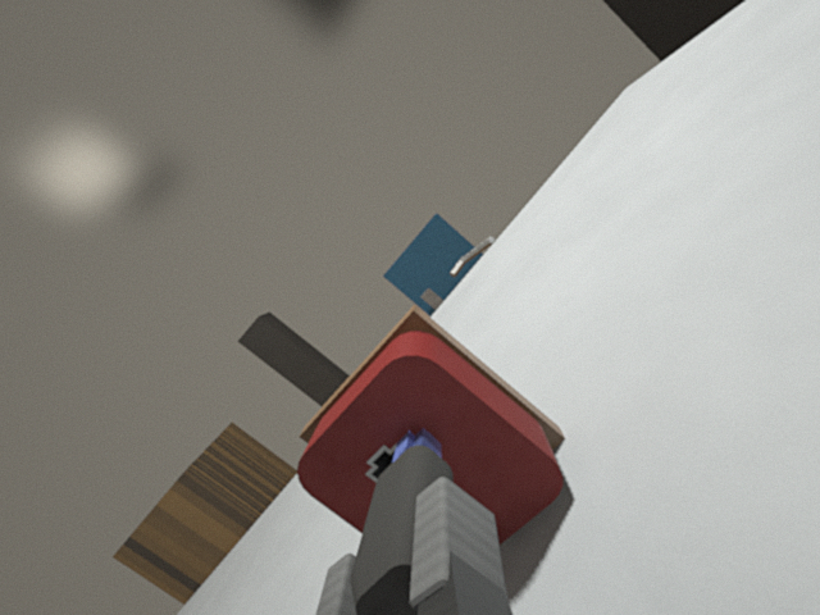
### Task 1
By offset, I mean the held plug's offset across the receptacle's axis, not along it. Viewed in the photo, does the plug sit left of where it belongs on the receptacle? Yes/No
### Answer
No
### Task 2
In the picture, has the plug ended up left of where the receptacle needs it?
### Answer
No
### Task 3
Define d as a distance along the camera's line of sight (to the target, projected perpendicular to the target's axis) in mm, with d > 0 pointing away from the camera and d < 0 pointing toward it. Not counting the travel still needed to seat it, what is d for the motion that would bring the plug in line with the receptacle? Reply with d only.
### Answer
7.9
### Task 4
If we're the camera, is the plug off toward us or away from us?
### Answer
toward us
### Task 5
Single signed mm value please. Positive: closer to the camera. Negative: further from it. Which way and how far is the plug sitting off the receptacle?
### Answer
7.9
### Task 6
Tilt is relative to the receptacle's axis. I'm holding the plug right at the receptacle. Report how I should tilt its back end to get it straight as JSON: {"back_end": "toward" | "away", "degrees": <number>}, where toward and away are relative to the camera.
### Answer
{"back_end": "away", "degrees": 8}
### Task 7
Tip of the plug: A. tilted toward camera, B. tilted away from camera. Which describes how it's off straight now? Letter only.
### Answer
B
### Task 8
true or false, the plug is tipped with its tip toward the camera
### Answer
false
